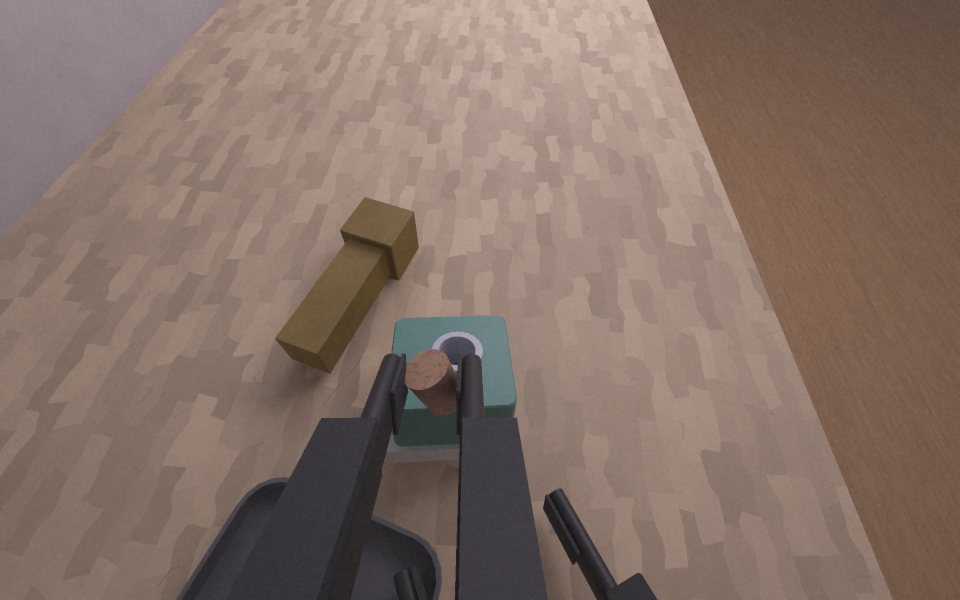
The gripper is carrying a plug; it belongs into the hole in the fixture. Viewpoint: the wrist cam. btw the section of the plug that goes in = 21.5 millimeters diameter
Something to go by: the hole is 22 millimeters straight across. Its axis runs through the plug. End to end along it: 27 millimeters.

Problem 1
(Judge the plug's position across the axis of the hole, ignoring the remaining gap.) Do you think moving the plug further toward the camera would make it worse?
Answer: Yes
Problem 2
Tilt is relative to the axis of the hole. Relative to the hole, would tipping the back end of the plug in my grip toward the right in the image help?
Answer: Yes
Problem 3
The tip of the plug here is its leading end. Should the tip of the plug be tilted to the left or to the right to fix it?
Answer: The tip should be tilted to the left.
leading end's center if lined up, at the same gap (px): (456, 340)
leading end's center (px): (446, 399)
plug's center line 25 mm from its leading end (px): (427, 370)
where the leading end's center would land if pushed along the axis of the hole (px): (446, 408)
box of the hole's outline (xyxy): [438, 336, 475, 365]
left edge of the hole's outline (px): (438, 351)
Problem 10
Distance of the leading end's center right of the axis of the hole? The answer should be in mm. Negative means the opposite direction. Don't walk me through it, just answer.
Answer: -6.9
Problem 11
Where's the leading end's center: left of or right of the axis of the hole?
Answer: left
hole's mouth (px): (457, 350)
